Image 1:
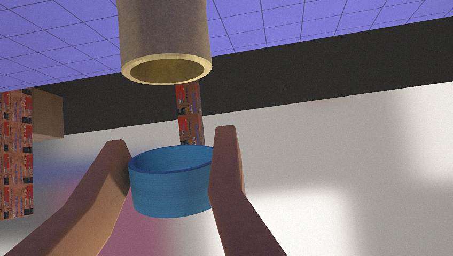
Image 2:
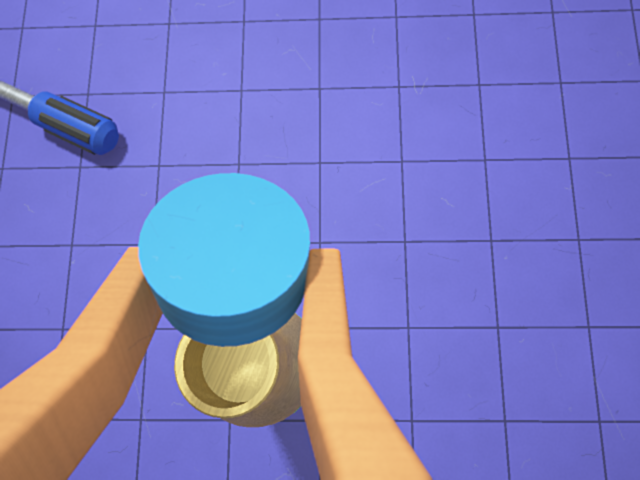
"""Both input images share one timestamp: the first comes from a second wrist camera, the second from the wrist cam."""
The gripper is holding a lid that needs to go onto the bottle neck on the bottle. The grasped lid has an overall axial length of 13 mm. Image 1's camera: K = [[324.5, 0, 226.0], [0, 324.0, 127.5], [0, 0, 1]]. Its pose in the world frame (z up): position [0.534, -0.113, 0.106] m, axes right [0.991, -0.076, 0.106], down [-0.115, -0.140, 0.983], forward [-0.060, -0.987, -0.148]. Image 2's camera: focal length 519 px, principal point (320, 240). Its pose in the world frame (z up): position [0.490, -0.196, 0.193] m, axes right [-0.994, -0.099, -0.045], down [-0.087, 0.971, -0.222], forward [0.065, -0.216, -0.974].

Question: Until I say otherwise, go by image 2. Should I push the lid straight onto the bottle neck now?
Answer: No. Swing the lid's rear end 5° left and 20° down in the image, pivoting on its leading end. Move the lid 5.2 mm left and 15.7 mm down in the image. Then push it straight on.
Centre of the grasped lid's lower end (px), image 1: (175, 156)
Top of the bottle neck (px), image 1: (167, 72)
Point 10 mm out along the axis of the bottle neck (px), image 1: (171, 110)
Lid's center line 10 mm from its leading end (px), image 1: (178, 188)
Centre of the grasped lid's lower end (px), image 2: (232, 276)
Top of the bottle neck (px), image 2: (226, 362)
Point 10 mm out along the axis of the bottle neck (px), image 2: (214, 363)
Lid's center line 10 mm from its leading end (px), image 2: (227, 247)
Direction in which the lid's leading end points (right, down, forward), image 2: [-0.05, 0.54, 0.84]
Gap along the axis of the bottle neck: 20.6 mm
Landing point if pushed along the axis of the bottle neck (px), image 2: (251, 290)
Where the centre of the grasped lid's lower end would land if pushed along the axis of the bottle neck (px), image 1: (169, 89)
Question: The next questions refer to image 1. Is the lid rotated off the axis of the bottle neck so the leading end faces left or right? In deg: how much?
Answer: Left, 1°
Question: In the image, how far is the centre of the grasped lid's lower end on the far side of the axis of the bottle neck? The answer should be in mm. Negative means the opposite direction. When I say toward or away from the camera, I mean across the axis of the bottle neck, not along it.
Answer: 16.5
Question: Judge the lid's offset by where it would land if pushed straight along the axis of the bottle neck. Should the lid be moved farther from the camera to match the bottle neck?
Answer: No
